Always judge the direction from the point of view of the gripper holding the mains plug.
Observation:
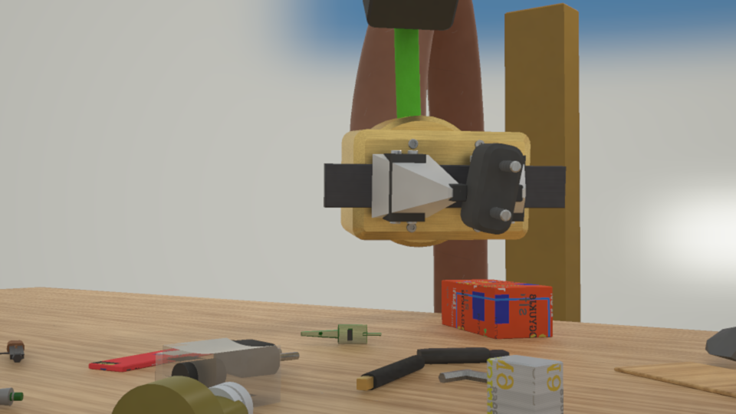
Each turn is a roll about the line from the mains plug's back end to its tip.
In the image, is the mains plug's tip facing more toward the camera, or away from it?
toward
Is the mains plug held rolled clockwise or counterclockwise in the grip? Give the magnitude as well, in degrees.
10° counterclockwise
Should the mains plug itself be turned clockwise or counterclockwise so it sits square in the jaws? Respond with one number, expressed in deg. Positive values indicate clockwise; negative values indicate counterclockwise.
10
